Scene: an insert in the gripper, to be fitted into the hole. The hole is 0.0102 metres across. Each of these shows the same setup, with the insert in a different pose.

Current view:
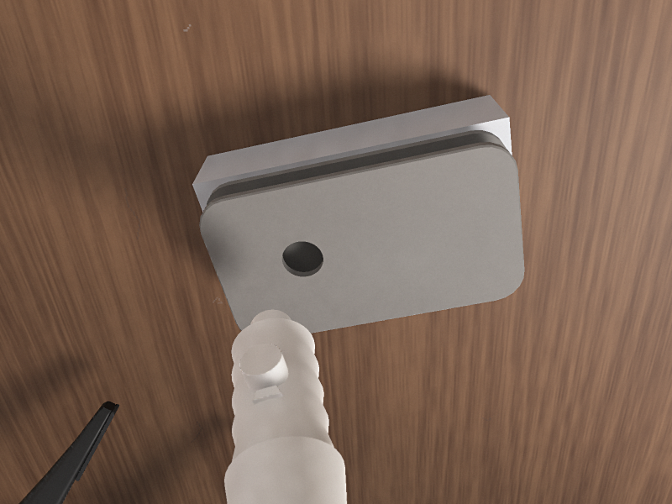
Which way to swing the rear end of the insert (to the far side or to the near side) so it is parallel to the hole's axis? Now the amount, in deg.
1° to the near side
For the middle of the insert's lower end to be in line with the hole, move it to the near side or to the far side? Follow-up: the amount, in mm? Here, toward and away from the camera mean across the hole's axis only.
6.7 mm to the near side
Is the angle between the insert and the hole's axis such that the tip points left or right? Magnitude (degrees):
9° left
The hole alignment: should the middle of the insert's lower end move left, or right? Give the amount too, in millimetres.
5.3 mm right
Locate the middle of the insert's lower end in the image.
(271, 325)
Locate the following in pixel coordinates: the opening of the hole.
(302, 259)

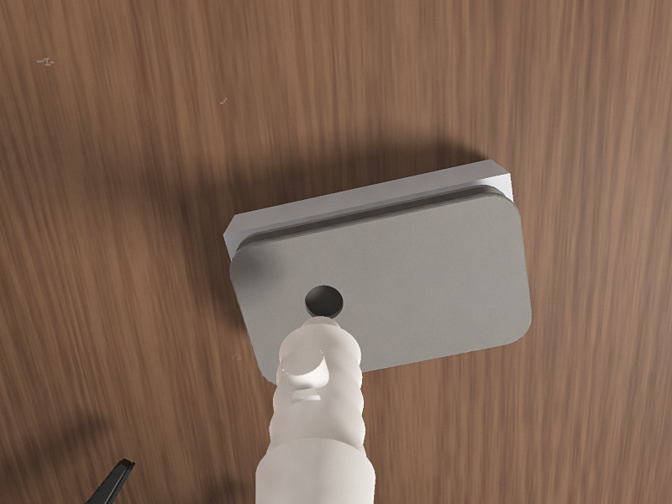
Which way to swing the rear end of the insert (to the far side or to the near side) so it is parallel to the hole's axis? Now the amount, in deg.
10° to the near side
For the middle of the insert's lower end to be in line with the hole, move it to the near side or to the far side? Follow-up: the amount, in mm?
2.8 mm to the far side
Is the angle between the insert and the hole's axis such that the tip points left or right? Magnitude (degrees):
0°
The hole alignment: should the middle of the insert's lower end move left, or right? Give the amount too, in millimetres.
0.4 mm right
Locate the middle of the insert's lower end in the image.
(320, 332)
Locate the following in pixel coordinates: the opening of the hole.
(323, 303)
